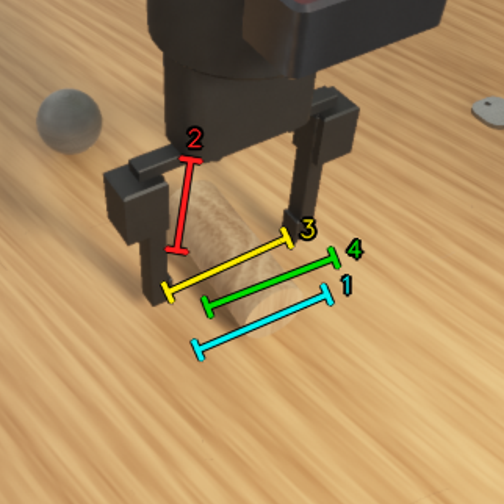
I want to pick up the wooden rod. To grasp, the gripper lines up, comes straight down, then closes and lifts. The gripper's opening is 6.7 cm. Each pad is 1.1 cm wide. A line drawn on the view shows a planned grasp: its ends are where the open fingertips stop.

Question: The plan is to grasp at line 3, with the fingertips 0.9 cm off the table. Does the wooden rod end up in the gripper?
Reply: Yes.
